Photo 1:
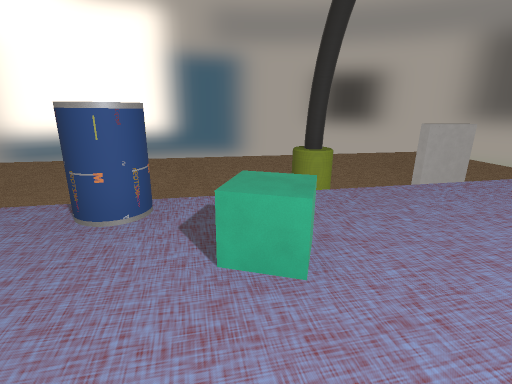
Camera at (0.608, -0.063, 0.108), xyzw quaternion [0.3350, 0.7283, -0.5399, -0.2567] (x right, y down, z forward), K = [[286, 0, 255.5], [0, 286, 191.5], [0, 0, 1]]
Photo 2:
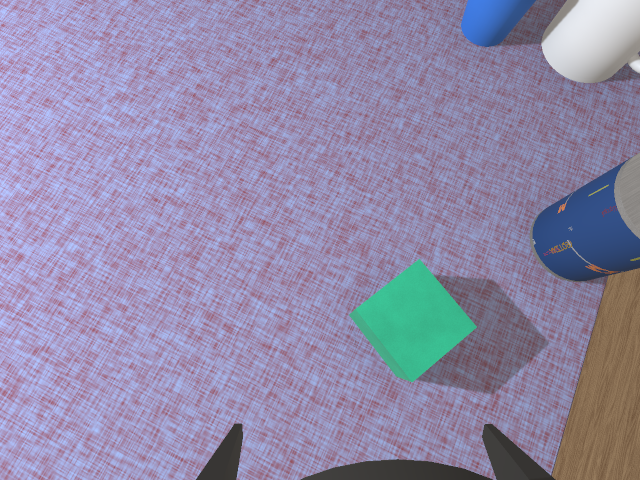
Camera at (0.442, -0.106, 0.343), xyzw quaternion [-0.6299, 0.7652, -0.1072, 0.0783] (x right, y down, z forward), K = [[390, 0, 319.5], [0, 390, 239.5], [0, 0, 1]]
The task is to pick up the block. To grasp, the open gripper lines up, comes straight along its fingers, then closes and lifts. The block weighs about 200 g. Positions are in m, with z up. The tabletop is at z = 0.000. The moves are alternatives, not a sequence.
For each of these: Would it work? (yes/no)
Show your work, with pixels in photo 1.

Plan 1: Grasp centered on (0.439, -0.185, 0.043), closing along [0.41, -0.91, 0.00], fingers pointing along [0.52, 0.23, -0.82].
Open fingertips: (219, 190) and (335, 201)
Their height above the table: 0.043 m
Way in: clear.
The fingers overlap it by 0.018 m from their tips.
Width at the pads: 0.062 m
Once gripped, the pads press on it head-on.
Weight: about 200 g
Center of mass: (270, 218)
The pads can hold that.
Answer: yes

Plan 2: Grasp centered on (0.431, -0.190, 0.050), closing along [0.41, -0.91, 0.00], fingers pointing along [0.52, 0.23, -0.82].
Open fingertips: (223, 178) and (335, 188)
Their height above the table: 0.050 m
Way in: clear.
The fingers overlap it by 0.009 m from their tips.
Width at the pads: 0.062 m
Once gripped, the pads press on it head-on.
Weight: about 200 g
Center of mass: (270, 218)
The pads can hold that.
Answer: yes

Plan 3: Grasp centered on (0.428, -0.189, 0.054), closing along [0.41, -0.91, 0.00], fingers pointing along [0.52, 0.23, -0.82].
Open fingertips: (226, 173) and (339, 182)
Their height above the table: 0.054 m
Way in: clear.
The fingers overlap it by 0.004 m from their tips.
Width at the pads: 0.061 m
Once gripped, the pads press on it head-on.
Weight: about 200 g
Center of mass: (270, 218)
The pads can hold that.
Answer: yes
